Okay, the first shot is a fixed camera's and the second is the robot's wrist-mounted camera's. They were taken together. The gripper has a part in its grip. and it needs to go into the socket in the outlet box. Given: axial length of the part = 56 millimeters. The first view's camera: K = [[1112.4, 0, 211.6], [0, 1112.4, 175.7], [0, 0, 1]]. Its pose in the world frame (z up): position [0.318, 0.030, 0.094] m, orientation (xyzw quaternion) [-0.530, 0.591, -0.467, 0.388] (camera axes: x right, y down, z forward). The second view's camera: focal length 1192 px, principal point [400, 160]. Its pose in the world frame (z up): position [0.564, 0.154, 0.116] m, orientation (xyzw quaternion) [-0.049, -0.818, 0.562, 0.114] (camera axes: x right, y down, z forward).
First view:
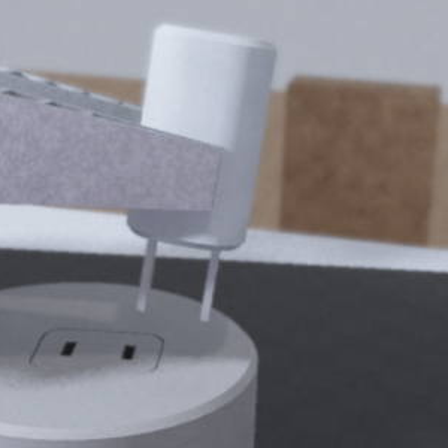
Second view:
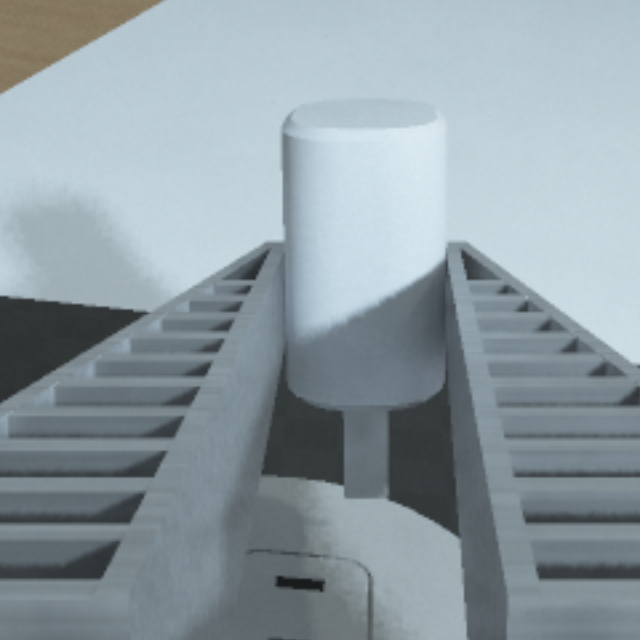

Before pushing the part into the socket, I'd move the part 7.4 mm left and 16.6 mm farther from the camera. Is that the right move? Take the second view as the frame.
No. That move goes the wrong way. Swing the part's top 8 deg right and 6 deg closer to the camera, pivoting on its tip. Move the part 7.4 mm left and 16.6 mm closer to the camera. Then slide it straight in.
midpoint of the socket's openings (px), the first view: [98, 350]
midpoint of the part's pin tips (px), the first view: [173, 312]
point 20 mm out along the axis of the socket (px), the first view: [99, 260]
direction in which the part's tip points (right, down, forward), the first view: [-0.16, 0.98, 0.14]
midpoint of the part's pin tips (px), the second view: [367, 475]
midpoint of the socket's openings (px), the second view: [297, 614]
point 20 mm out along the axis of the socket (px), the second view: [312, 496]
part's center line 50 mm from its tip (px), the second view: [364, 154]
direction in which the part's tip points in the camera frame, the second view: [0.00, 0.97, 0.24]
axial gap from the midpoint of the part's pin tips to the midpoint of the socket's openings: 12.9 mm
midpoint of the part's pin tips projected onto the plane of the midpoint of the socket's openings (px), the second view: [357, 545]
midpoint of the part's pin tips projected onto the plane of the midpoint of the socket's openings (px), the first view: [171, 372]
